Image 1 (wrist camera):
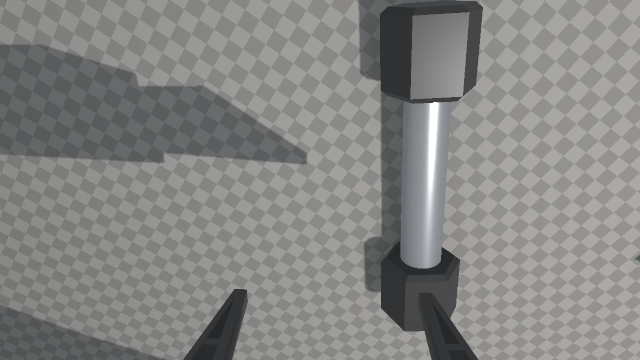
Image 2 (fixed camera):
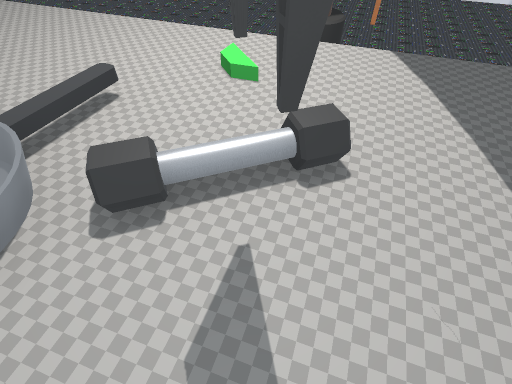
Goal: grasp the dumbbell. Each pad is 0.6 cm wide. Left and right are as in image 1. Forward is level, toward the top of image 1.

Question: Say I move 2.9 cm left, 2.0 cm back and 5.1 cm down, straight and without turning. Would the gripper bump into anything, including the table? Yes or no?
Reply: No
